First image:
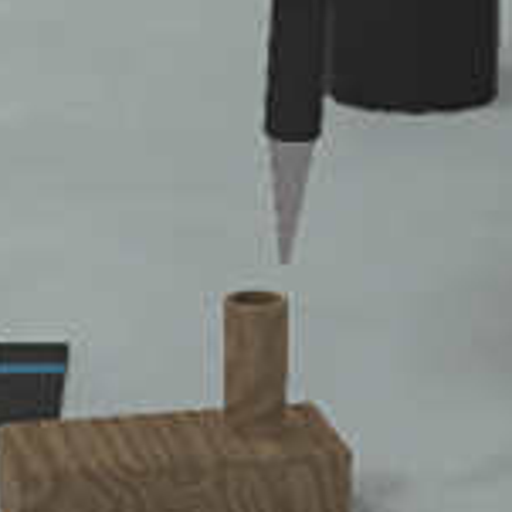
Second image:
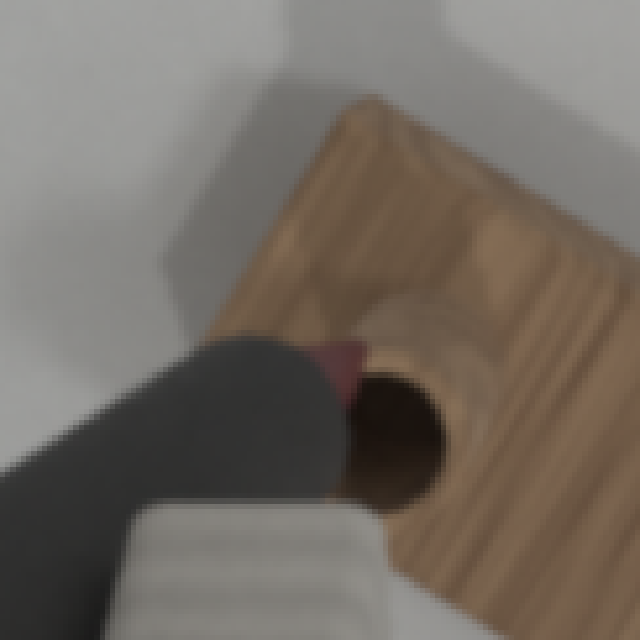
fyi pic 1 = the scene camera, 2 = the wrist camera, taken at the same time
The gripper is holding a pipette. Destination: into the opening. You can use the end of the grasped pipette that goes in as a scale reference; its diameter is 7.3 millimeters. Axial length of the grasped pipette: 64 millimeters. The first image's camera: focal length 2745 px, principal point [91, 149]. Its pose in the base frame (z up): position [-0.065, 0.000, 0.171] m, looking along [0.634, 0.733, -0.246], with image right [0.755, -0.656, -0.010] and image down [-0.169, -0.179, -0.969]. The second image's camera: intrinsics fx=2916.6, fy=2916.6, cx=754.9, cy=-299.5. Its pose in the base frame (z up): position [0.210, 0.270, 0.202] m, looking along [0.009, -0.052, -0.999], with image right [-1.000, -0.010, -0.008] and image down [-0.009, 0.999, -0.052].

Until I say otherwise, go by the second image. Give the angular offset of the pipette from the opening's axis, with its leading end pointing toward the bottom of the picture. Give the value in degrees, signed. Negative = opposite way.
-1
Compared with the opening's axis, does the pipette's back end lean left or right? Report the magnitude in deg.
Left, 5°
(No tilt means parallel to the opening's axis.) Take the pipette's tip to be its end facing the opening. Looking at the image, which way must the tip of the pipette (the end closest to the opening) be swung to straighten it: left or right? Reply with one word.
left
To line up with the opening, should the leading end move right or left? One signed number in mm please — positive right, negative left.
0.1
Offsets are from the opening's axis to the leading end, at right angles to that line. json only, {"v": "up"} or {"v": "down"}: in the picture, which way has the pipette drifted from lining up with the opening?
{"v": "up"}
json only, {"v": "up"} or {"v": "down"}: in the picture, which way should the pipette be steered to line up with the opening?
{"v": "down"}
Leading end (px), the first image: [284, 262]
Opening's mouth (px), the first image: [255, 298]
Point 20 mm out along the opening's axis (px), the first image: [256, 178]
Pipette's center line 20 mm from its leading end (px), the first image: [292, 138]
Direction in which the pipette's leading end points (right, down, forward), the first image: [-0.05, 0.98, 0.17]
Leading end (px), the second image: [356, 352]
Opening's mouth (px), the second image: [376, 443]
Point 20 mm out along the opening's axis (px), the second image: [319, 526]
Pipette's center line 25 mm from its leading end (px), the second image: [224, 455]
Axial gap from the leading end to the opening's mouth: 7.5 mm
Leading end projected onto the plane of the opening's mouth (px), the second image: [376, 329]
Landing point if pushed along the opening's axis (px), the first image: [283, 306]
